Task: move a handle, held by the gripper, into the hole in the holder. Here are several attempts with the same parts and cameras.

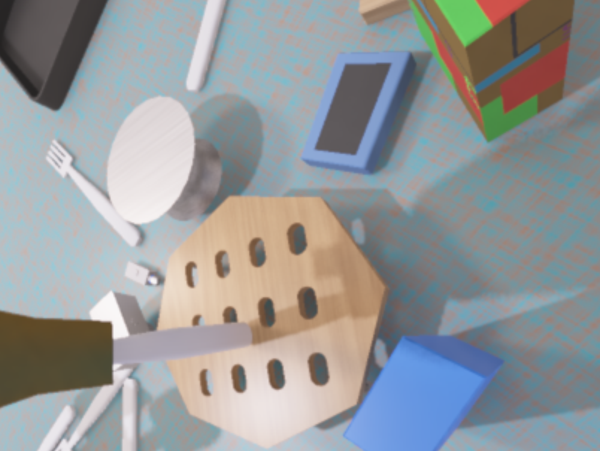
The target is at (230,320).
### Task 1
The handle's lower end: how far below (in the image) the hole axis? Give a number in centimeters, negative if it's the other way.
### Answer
0.68
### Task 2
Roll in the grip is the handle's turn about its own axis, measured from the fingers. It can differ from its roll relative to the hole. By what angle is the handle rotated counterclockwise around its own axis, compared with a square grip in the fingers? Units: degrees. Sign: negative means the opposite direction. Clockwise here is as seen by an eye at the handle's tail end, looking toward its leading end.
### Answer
10
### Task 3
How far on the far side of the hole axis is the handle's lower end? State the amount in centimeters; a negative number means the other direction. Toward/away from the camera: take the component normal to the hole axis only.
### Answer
-1.14
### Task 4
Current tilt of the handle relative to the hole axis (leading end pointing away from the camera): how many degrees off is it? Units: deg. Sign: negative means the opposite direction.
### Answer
2

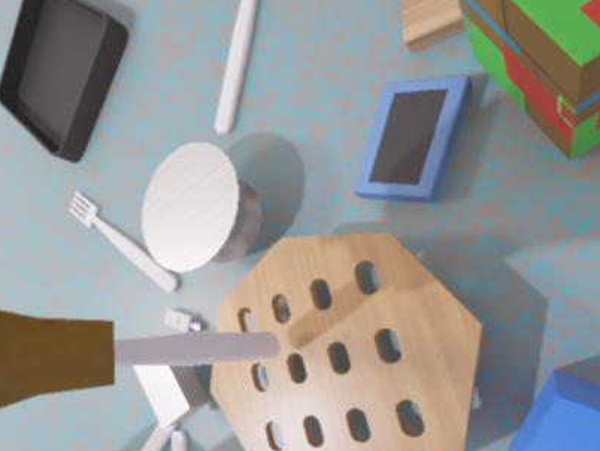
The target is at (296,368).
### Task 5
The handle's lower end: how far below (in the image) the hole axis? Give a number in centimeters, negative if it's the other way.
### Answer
-1.25
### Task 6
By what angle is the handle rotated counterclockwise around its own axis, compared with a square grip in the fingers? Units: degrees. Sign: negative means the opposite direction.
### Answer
17
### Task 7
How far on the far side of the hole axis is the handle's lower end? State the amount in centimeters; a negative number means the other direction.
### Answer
0.50
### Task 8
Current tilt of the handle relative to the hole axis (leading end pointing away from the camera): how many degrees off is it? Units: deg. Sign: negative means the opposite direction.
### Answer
-5

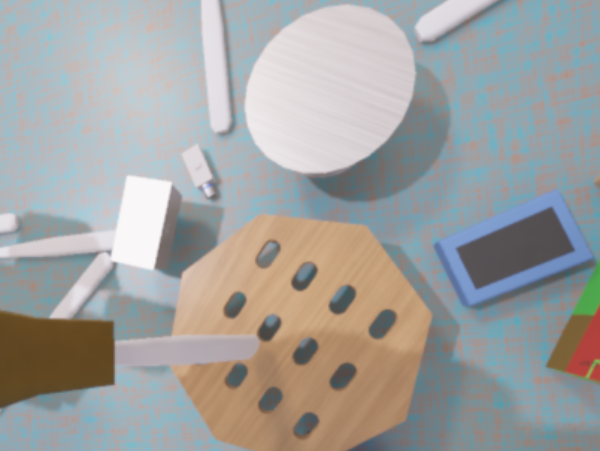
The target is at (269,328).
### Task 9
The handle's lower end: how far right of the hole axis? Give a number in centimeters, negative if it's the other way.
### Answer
-0.62
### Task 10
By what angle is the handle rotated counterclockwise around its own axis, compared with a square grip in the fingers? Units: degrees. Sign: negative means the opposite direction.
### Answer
-32
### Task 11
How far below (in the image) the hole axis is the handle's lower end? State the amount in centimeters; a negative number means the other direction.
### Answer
0.95
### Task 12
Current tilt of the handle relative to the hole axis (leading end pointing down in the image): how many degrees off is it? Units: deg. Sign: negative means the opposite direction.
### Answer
3
